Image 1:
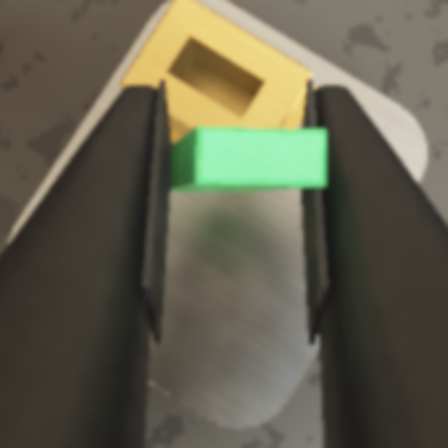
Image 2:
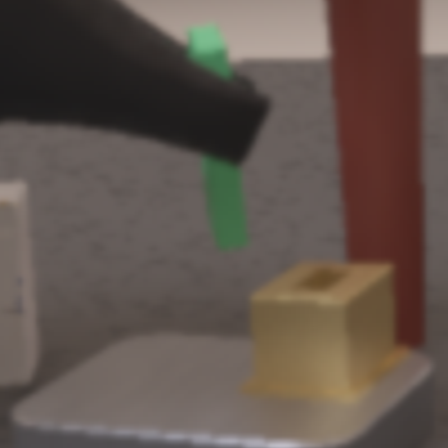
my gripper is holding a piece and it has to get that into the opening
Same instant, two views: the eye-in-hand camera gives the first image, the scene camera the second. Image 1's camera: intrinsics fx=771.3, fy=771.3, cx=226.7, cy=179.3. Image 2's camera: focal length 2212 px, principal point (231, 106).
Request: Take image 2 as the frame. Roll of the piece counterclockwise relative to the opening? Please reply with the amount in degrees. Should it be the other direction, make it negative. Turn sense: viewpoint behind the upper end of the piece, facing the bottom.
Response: 32
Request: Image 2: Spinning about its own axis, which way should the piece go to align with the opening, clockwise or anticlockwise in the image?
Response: It should go clockwise.
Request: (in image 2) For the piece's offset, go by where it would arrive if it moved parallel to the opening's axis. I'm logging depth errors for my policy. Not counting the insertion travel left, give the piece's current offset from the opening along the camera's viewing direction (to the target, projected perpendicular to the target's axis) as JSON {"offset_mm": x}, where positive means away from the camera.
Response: {"offset_mm": -1}
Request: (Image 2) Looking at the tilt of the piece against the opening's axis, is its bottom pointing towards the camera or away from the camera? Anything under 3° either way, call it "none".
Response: away
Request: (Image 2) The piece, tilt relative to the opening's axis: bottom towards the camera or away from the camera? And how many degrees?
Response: away, 11°
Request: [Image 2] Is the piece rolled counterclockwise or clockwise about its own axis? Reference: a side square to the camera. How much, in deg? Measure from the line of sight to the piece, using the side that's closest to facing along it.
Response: Can't tell exactly from this view: somewhere between 19° clockwise and 11° counterclockwise. I'd look again from closer, or from another side.
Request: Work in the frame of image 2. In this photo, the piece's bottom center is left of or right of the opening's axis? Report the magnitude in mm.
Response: left, 16 mm
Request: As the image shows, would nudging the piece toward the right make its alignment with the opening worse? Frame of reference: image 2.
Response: No
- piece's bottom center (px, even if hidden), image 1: (202, 173)
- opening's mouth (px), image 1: (215, 76)
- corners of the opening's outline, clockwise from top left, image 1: (189, 34), (266, 81), (242, 119), (165, 72)
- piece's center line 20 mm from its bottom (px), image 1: (229, 165)
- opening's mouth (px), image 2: (322, 279)
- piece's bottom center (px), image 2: (228, 235)
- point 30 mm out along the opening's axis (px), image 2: (313, 107)
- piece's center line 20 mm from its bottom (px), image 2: (216, 127)
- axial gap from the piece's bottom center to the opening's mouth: 9 mm
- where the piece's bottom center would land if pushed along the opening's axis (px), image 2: (231, 286)
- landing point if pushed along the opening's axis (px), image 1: (205, 180)
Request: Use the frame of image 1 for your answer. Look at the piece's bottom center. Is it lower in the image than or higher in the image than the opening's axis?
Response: lower
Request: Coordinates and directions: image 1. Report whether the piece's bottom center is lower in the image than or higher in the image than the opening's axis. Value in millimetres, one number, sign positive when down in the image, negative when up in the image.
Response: 16
